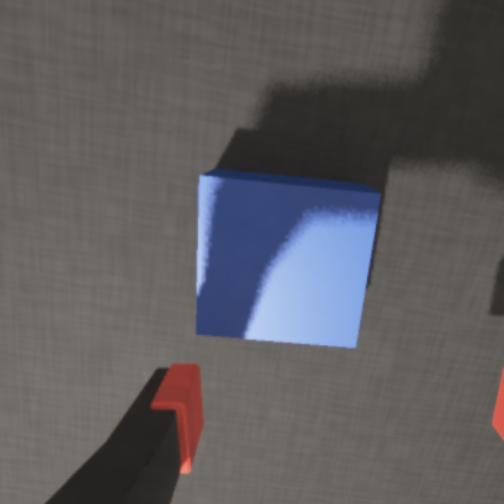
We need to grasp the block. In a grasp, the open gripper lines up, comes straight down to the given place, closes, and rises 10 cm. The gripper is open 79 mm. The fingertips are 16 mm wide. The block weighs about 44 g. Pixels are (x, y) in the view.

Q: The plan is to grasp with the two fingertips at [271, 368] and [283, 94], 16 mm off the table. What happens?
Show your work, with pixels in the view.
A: Way in: clear.
The fingers overlap it by 8 mm from their tips.
Width at the pads: 43 mm
Once gripped, the pads press on it head-on.
Weight: about 44 g
Center of mass: [283, 256], 2 mm horizontally from the middle of where it's gripped
The pads can hold that.
Answer: It's held firmly, and lifts cleanly.
